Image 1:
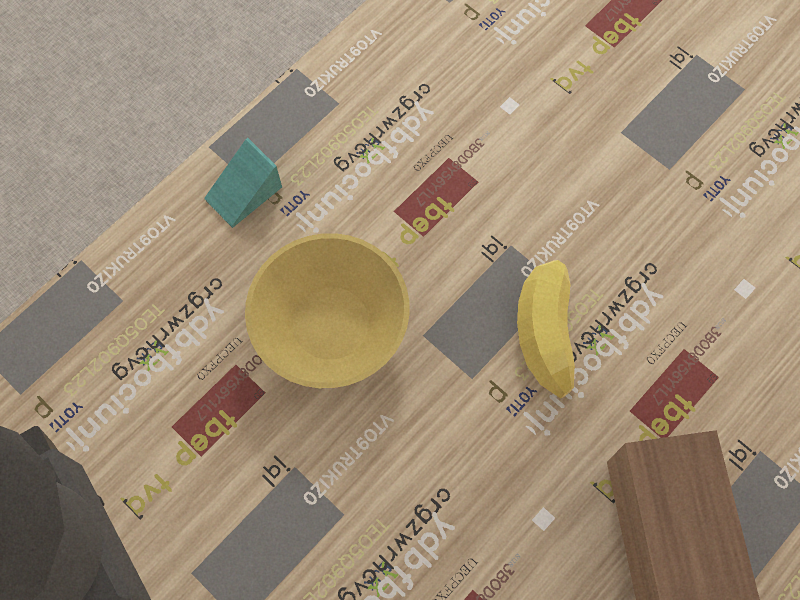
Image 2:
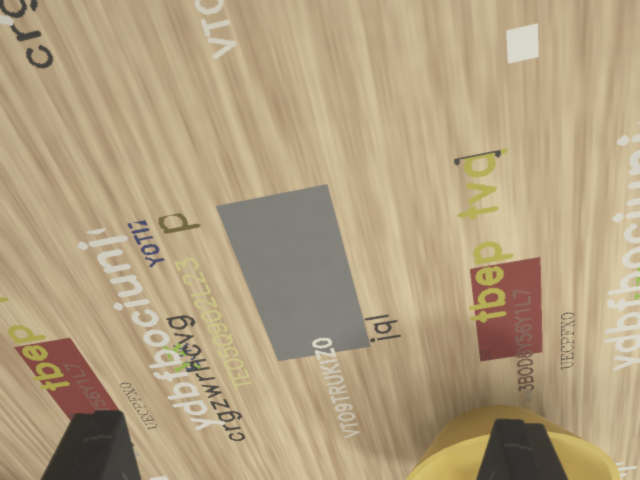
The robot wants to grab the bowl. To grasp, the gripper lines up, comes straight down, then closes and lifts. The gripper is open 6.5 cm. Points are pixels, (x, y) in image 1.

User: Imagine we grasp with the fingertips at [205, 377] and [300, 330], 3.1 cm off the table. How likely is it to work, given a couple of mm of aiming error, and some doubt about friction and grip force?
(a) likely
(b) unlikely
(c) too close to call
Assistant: b
